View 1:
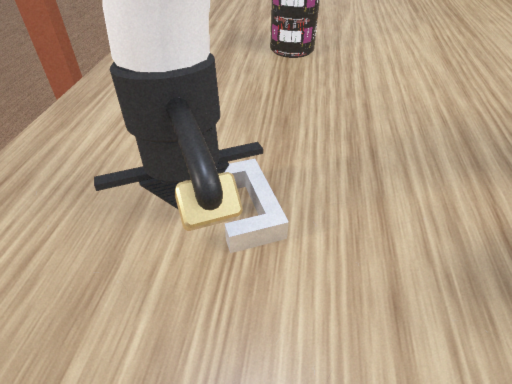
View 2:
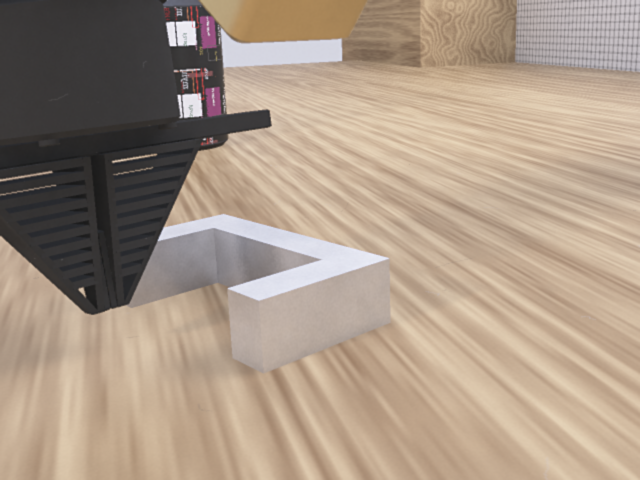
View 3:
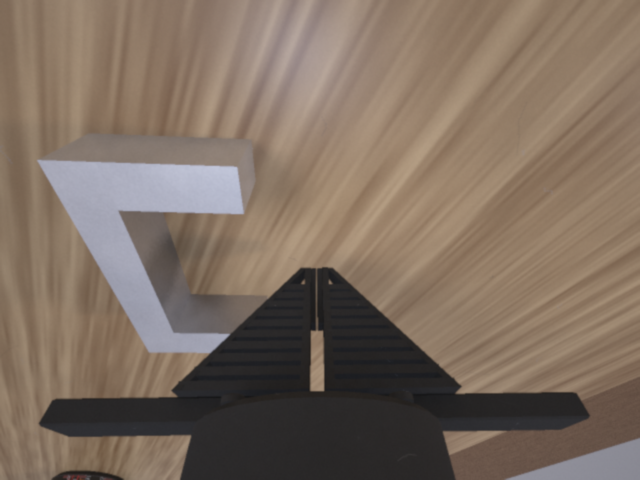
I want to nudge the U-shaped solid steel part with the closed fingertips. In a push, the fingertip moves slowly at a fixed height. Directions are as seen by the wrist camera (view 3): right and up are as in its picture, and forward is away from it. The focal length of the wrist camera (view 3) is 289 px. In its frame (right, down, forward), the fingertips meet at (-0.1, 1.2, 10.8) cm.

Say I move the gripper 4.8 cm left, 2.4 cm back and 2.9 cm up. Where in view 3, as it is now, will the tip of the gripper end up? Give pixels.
(151, 180)

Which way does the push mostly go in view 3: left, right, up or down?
left

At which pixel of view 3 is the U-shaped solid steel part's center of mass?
(174, 262)

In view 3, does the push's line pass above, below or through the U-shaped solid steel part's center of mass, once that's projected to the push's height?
Above it

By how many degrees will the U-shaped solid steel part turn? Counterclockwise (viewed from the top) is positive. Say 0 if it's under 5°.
13
